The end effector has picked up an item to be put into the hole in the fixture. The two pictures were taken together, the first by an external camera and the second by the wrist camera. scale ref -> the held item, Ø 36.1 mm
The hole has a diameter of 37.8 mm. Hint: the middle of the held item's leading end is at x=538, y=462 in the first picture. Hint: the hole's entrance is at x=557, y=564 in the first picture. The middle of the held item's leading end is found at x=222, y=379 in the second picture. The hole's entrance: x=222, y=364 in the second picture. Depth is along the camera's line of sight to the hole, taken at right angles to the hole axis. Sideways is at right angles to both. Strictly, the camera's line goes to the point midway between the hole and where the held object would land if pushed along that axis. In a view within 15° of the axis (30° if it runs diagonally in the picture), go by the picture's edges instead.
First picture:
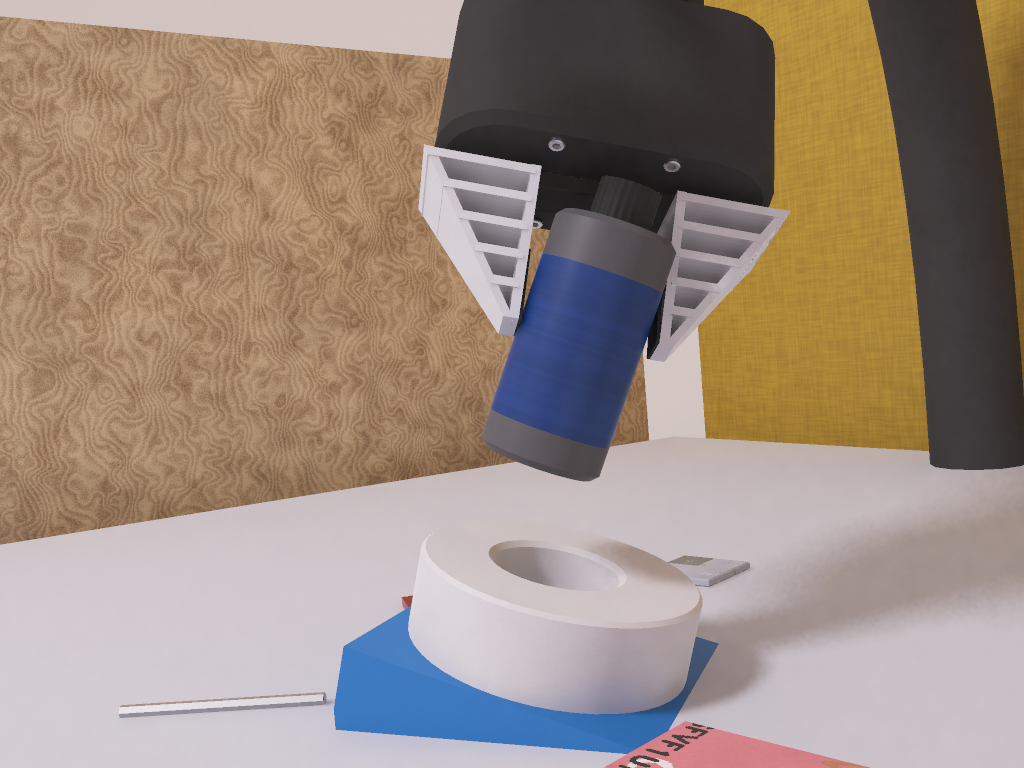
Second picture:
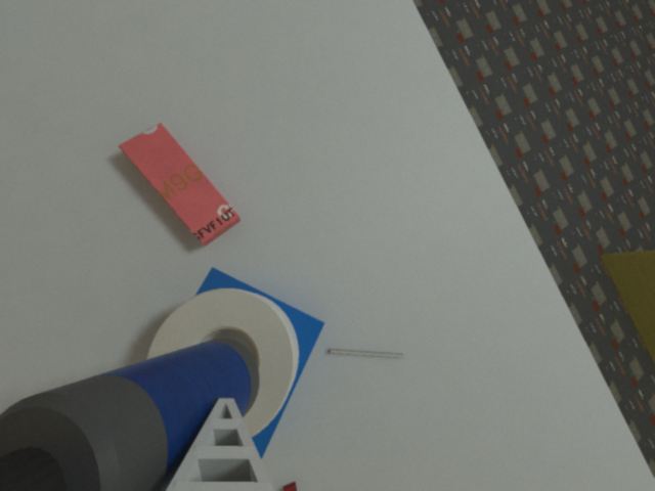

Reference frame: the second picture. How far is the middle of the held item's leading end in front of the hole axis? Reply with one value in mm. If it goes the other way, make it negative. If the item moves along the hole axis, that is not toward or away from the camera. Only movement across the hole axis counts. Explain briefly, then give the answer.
The second picture: leading end at x=222, y=379, hole at x=222, y=364
The first picture: leading end at x=538, y=462, hole at x=557, y=564
Let g be the gap along the axis, d the offset away from the second picture's camera, and s the offset downward in the second picture
s ≈ 6.3 mm
In the second picture it looks 1.8 mm out along the axis: 0.36 g + 0.93 d - 0.05 s = 1.8
In the first picture it looks 27.4 mm out along the axis: 0.95 g + 0.19 d + 0.24 s = 27.4
Solving: g = 29.0 mm, d = -9.0 mm
Final answer: 9.0
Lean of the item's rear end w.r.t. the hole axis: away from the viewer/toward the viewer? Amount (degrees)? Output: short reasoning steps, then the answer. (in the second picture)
If it were straight, the item would be seen about 22° from end-on
It's seen about 32° from end-on
Its rear end leans 32 - 22 = 10° away from the viewer, so its leading end points toward the viewer
Final answer: away, 10°
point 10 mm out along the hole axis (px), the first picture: x=563, y=531
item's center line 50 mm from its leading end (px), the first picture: x=593, y=297
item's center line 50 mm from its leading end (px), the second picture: x=124, y=439
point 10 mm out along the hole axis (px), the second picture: x=215, y=368
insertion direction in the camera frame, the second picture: [-0.02, 0.25, 0.97]
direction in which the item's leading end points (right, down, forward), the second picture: [0.14, 0.17, 0.98]
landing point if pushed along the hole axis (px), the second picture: x=241, y=366
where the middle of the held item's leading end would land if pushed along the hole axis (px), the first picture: x=520, y=557
